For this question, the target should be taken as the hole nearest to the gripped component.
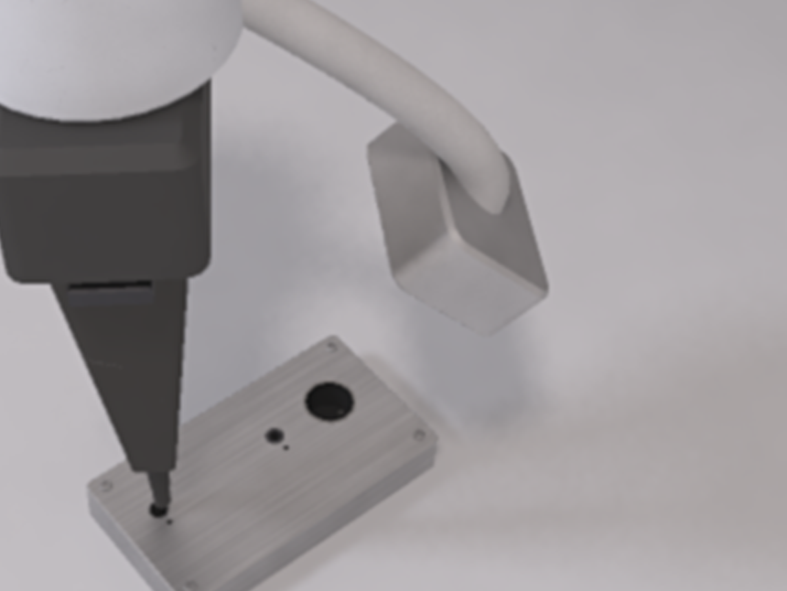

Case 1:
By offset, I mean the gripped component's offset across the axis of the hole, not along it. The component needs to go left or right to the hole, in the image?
Left
